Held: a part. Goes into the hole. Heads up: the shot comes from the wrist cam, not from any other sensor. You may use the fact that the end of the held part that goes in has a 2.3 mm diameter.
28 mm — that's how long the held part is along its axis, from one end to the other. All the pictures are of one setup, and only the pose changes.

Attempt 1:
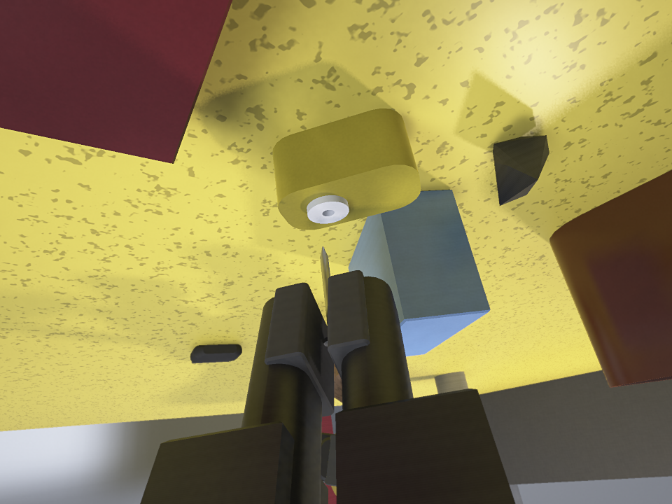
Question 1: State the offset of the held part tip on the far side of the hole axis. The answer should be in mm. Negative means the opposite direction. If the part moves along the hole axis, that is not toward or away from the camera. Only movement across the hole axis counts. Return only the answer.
4
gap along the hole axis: 8 mm

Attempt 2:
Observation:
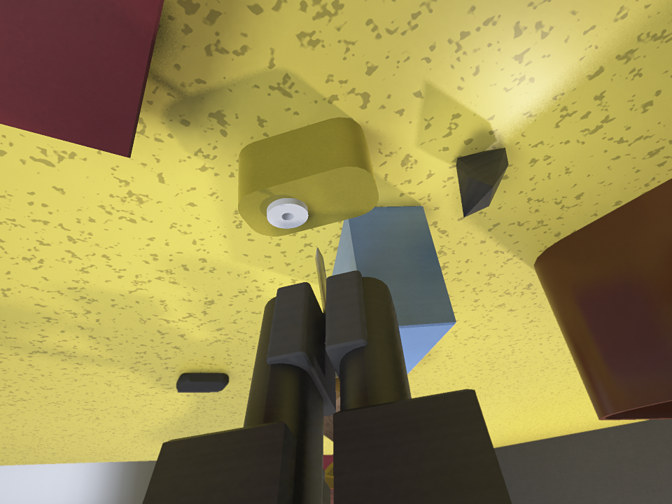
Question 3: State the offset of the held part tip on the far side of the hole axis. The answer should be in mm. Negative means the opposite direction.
3
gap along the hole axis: 10 mm

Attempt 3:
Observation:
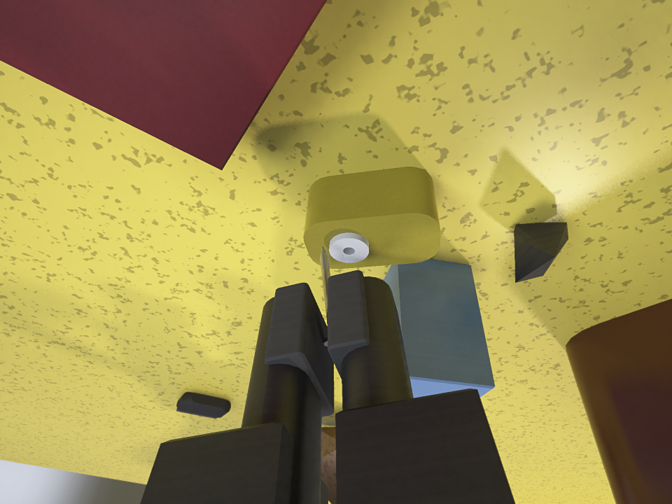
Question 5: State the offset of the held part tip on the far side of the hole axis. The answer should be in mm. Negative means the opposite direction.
-5
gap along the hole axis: 3 mm

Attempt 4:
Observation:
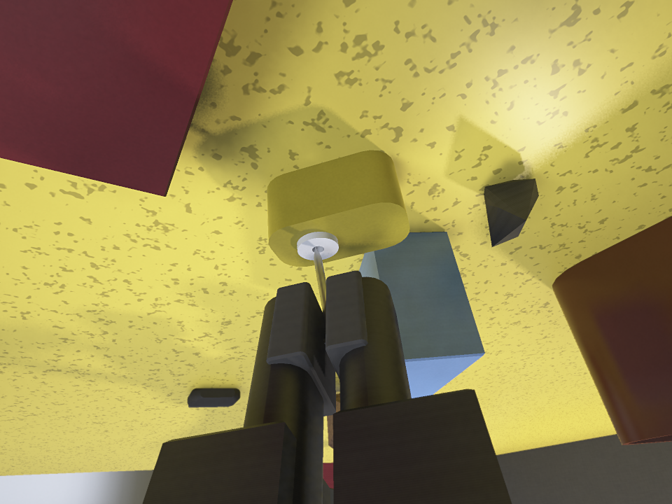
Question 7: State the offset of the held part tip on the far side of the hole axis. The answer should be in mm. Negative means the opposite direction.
-1
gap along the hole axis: 0 mm

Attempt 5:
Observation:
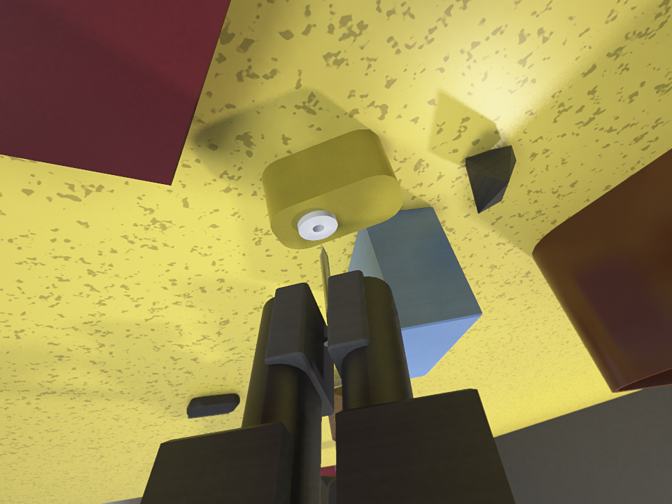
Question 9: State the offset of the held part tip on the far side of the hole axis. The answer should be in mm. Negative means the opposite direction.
-2
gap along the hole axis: 8 mm

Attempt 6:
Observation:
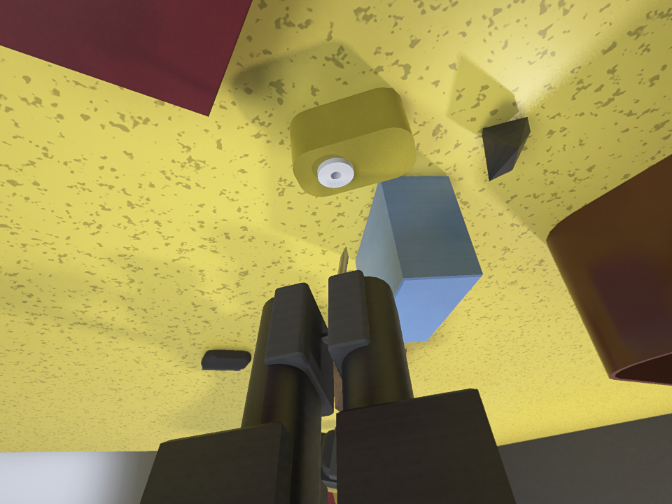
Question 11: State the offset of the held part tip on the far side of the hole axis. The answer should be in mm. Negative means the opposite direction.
-1
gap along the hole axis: 29 mm

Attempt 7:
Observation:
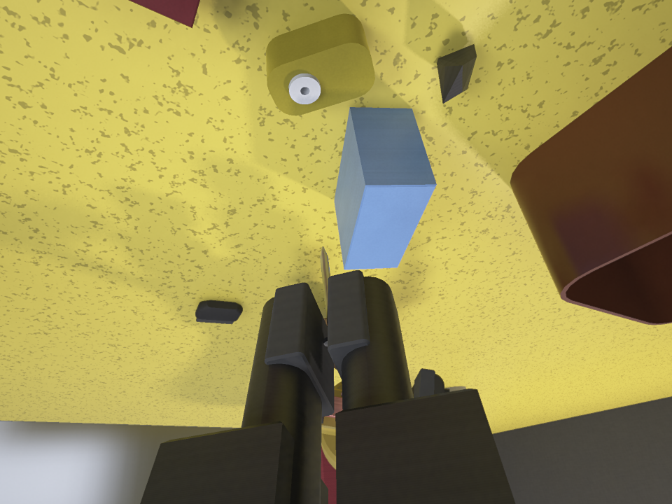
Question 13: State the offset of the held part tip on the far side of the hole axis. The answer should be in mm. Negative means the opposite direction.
0
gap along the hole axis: 70 mm
